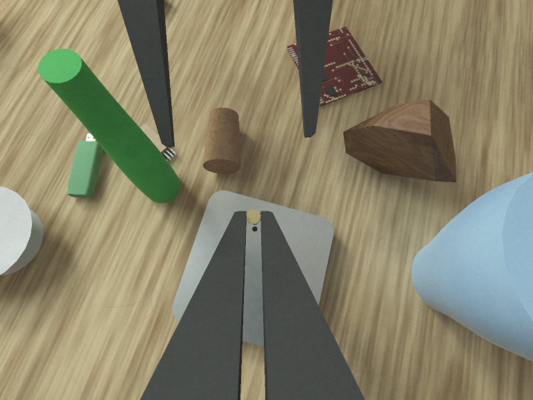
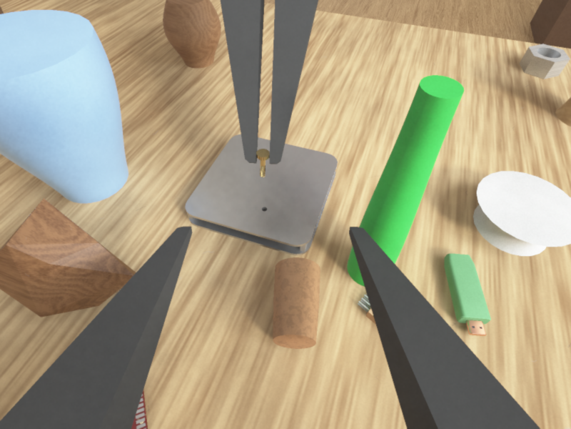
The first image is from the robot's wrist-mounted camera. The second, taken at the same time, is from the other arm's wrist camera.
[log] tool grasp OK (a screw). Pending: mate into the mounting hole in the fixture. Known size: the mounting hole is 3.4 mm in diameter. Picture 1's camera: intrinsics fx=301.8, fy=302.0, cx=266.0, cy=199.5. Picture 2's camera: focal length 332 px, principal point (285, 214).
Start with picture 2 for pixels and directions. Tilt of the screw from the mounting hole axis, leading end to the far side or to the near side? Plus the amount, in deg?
near side, 2 deg

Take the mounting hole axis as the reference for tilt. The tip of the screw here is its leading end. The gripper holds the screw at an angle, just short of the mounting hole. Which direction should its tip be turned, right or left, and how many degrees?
Right, 4 degrees

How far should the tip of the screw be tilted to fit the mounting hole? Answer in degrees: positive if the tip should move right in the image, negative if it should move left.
+4°

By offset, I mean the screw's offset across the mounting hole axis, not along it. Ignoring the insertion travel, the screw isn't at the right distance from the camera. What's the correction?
Bring it closer to the camera.

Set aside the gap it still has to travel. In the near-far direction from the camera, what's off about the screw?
It's too far from the camera.

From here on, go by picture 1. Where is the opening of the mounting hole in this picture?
(254, 228)

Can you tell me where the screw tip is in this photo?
(255, 222)

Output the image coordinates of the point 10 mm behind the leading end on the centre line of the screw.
(254, 218)

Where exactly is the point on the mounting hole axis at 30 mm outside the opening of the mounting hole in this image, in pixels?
(255, 217)

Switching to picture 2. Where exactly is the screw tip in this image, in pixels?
(262, 175)

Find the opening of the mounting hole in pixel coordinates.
(264, 209)

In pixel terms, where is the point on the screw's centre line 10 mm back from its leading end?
(262, 161)

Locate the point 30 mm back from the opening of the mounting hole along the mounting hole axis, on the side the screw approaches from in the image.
(262, 174)

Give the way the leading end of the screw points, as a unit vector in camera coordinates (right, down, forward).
[-0.07, 0.65, 0.75]

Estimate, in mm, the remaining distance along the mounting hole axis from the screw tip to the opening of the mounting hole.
26.9 mm

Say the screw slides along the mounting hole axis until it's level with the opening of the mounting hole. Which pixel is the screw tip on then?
(264, 206)

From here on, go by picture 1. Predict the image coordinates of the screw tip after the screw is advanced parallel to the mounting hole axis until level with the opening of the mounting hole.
(254, 232)
